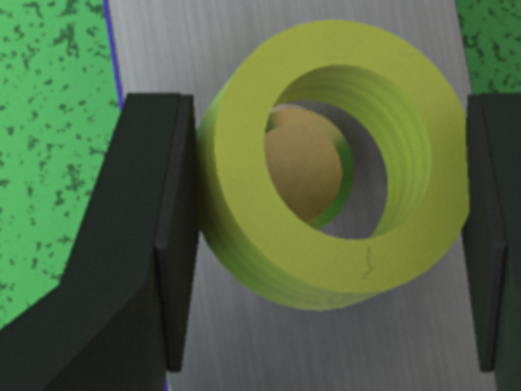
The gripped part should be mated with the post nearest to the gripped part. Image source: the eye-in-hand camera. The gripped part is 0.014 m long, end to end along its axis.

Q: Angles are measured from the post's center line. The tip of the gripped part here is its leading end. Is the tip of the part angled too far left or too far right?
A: Too far left

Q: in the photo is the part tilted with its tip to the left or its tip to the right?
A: left

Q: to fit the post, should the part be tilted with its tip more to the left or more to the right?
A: right

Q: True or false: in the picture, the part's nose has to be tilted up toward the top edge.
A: True

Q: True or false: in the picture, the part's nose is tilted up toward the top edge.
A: False

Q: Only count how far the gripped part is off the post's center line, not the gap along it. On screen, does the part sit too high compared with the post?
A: Yes

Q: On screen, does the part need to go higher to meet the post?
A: No
